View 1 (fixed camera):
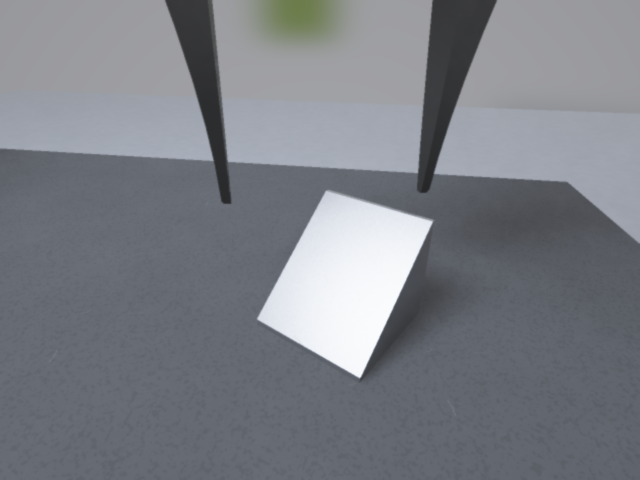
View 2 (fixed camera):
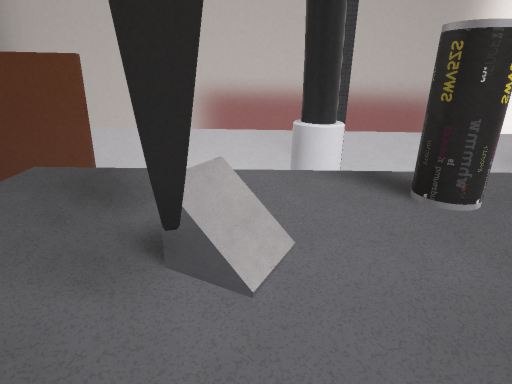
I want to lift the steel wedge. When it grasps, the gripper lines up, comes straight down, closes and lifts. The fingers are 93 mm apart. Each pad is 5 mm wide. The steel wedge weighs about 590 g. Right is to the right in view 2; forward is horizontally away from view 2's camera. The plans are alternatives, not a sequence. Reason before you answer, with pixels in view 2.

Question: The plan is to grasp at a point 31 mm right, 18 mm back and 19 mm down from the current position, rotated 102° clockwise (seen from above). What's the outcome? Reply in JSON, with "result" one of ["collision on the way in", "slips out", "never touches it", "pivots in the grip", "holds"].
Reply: Open fingertips: (112, 245) and (320, 234)
Their height above the table: 26 mm
Way in: clear.
Between the pads: nothing. They close 5 mm to the side of it.
Answer: {"result": "never touches it"}

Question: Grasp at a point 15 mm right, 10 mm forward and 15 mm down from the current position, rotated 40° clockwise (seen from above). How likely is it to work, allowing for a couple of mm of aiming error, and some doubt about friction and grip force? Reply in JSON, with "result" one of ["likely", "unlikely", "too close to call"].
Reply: Open fingertips: (135, 247) and (232, 181)
Their height above the table: 31 mm
Way in: clear.
The fingers overlap it by 17 mm from their tips.
Width at the pads: 54 mm
Once gripped, the pads press on it head-on.
Weight: about 590 g
Center of mass: (222, 226), 11 mm horizontally from the middle of where it's gripped
The pads can hold that.
Answer: {"result": "likely"}
